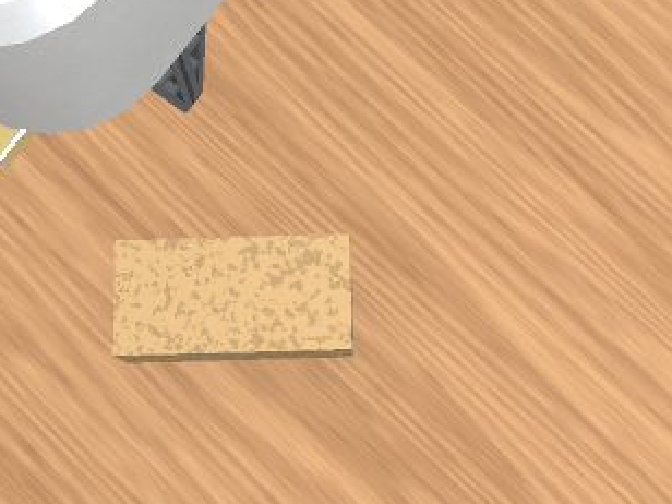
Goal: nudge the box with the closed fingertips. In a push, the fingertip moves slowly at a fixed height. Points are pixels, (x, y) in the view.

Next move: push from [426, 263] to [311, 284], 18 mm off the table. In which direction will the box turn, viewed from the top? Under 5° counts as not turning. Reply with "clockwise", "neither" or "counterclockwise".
neither
